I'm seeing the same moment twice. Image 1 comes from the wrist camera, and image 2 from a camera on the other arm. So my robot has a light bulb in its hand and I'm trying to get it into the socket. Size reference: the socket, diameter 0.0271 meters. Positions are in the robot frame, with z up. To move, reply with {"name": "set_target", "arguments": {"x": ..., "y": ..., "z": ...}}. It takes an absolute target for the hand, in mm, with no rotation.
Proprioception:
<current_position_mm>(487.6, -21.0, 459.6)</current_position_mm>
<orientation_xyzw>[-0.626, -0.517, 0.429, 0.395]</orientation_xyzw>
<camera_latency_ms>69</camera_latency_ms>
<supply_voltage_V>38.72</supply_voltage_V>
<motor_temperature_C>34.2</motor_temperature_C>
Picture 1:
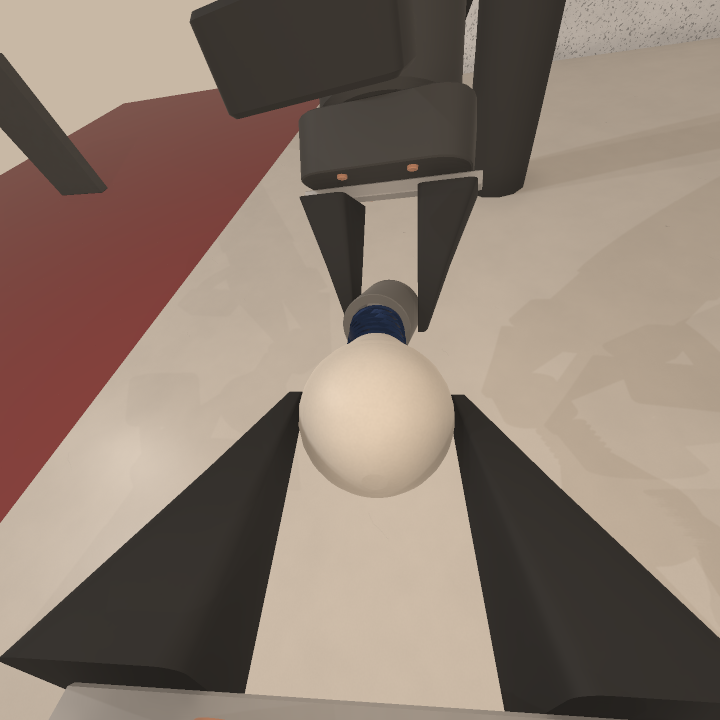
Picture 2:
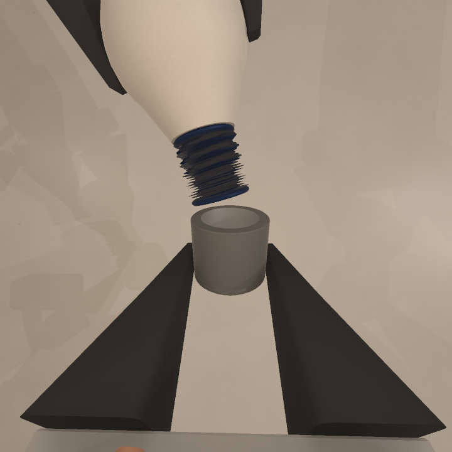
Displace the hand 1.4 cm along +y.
{"name": "set_target", "arguments": {"x": 487.6, "y": -7.0, "z": 459.6}}
